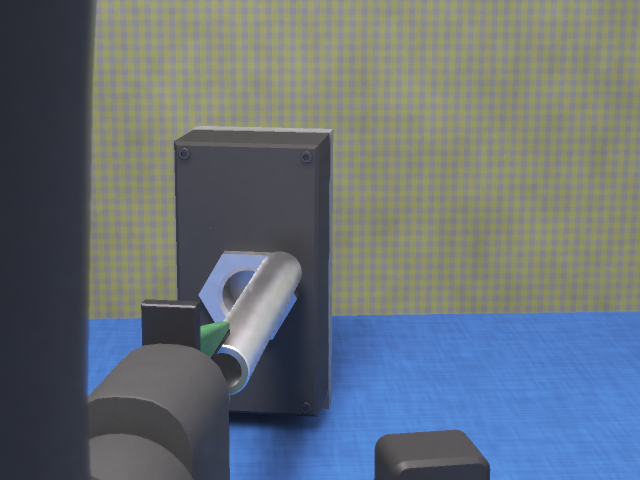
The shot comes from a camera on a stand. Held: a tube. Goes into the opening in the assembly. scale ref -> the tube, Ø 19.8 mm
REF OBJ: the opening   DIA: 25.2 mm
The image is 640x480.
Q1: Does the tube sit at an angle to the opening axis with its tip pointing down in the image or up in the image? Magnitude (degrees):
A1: Up, 1°
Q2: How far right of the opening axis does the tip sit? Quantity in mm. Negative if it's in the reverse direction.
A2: 17.5
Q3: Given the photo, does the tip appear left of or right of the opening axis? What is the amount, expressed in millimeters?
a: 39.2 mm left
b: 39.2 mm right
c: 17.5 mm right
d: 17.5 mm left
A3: c
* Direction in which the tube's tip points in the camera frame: [0.13, -0.25, 0.96]
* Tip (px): x=280, y=271
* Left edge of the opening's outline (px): x=221, y=295
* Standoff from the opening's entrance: 7.5 mm
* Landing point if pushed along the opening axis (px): x=283, y=268
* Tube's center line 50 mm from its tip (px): x=262, y=302
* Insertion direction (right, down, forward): [0.13, -0.23, 0.96]
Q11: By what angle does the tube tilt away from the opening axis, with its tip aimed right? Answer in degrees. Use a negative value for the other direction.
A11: 0
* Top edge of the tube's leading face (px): x=280, y=251
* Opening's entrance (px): x=247, y=296
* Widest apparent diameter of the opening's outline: 53 px
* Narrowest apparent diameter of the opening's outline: 50 px
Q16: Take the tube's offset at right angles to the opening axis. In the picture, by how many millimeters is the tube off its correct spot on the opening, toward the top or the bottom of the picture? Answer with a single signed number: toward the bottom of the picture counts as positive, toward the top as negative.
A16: -14.8 mm
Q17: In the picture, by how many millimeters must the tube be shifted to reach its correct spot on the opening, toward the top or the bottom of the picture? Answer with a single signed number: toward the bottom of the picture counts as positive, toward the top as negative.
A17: +14.8 mm
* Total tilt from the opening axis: 1°
